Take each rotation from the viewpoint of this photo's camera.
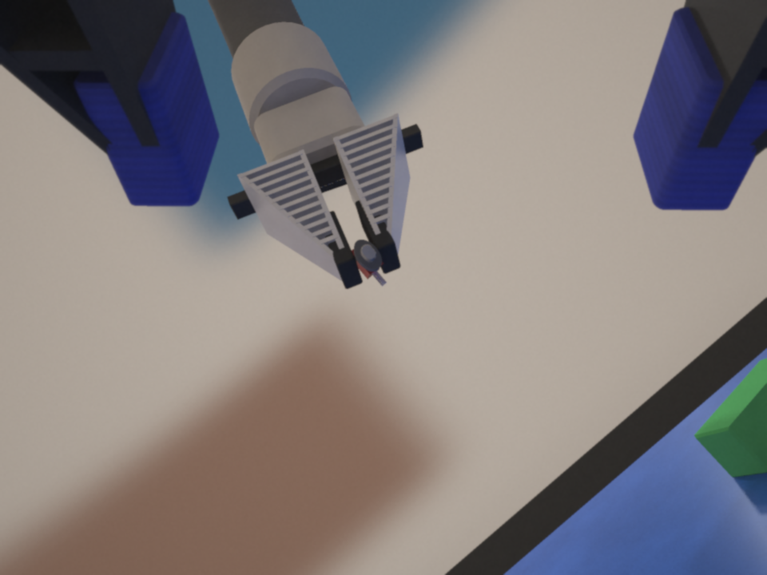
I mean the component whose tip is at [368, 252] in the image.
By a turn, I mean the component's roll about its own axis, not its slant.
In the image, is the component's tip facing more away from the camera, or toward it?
toward
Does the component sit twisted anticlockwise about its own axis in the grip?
yes
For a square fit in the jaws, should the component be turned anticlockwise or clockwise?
clockwise
